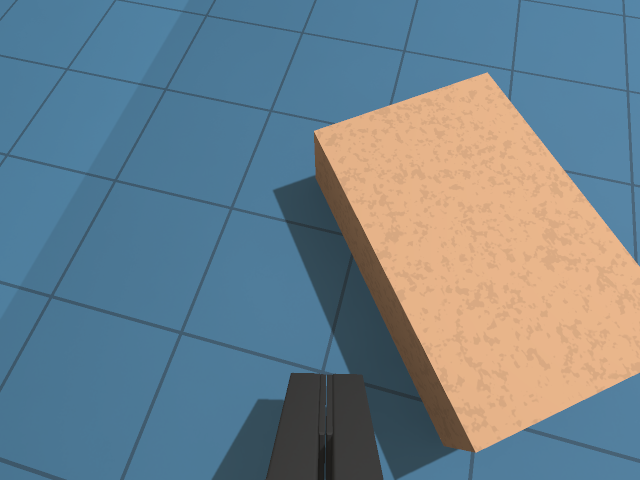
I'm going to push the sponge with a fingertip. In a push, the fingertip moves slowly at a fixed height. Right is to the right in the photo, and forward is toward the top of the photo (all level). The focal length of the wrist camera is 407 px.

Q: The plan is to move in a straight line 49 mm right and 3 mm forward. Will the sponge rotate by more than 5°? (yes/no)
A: yes

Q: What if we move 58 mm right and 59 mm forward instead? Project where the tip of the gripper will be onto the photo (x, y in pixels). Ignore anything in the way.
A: (490, 218)

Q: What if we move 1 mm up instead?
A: (325, 398)
